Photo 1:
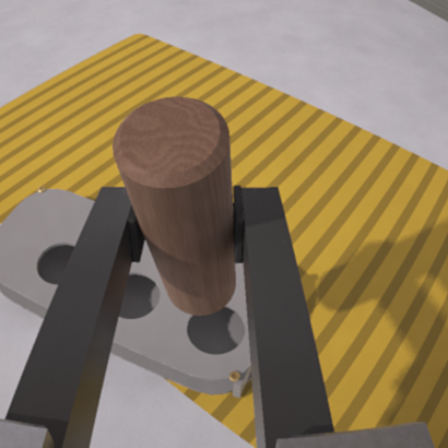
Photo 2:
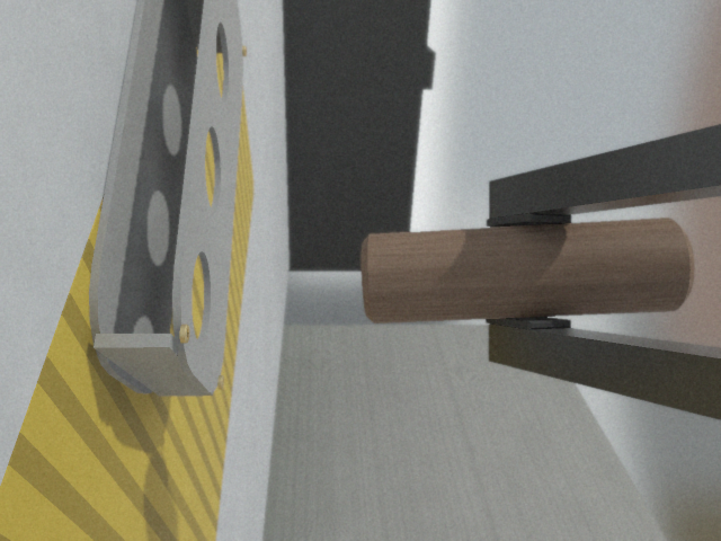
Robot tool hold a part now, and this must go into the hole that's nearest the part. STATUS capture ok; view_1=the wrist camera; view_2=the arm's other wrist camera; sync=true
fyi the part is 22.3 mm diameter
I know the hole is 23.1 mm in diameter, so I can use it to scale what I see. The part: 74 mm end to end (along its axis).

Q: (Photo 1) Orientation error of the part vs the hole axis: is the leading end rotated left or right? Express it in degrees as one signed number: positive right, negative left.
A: 3
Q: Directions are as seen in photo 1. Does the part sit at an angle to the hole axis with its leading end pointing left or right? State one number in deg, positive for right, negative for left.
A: 3
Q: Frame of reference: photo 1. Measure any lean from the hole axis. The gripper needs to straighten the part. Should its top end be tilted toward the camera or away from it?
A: away
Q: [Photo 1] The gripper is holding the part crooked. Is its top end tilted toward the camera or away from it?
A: toward
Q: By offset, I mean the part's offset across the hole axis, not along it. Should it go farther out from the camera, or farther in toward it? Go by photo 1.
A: Farther out from the camera, 4.4 mm.
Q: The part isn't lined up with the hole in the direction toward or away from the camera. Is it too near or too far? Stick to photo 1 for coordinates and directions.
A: Too near
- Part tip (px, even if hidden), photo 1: (201, 284)
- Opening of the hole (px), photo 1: (216, 328)
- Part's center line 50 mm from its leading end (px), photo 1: (183, 201)
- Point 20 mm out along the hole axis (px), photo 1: (216, 303)
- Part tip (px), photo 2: (365, 279)
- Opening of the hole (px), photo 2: (202, 297)
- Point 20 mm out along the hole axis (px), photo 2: (282, 297)
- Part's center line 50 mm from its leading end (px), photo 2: (572, 269)
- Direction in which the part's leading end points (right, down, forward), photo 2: [-0.99, 0.05, 0.10]
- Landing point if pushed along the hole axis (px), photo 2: (198, 278)
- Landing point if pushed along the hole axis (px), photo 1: (203, 338)
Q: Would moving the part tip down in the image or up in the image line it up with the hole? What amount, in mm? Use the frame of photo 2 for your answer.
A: Down, 4.6 mm
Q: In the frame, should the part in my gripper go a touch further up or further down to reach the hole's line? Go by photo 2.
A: down
